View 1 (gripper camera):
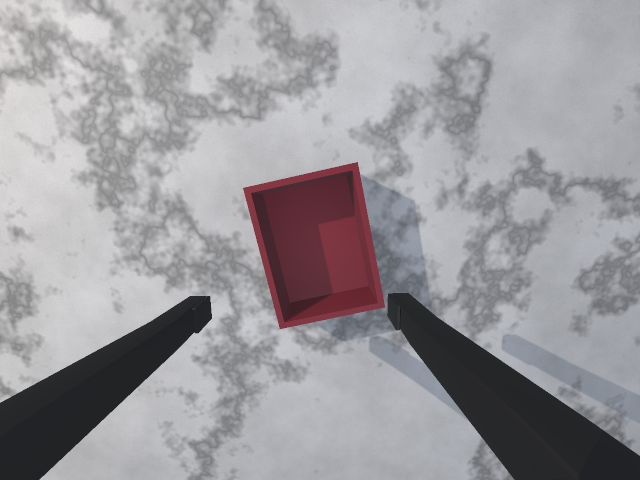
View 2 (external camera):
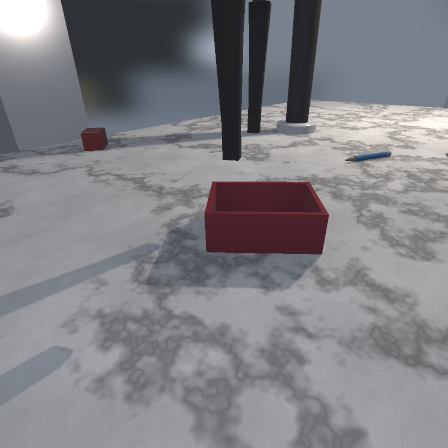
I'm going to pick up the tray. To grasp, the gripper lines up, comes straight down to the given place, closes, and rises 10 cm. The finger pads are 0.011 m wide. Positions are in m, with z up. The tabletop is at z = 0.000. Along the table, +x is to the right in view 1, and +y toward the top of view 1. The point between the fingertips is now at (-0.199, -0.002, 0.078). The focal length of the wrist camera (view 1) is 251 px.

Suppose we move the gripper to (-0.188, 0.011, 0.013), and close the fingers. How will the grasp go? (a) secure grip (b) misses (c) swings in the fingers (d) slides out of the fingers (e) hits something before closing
a

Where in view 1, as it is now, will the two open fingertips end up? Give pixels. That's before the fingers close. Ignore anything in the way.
(263, 251) and (379, 249)

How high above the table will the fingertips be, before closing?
0.013 m
